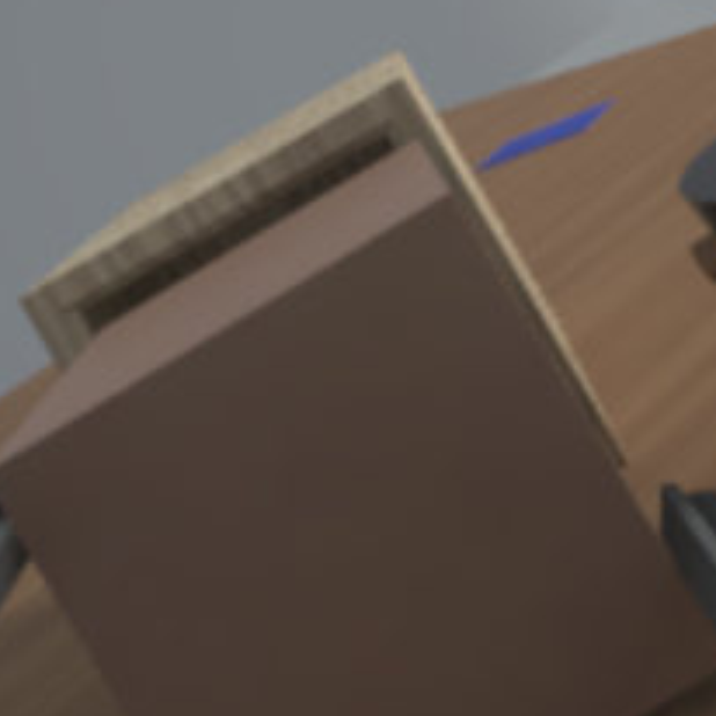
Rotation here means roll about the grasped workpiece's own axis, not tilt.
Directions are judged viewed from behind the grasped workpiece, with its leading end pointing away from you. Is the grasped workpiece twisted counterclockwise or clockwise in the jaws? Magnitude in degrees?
Counterclockwise, 31°
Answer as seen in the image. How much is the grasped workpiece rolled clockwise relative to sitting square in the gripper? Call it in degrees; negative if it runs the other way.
-31
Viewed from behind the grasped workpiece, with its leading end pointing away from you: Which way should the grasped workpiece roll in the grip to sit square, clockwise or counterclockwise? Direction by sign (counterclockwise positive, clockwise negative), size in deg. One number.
-31
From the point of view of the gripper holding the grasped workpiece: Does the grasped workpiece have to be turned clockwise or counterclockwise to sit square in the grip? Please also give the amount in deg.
Clockwise, 31°
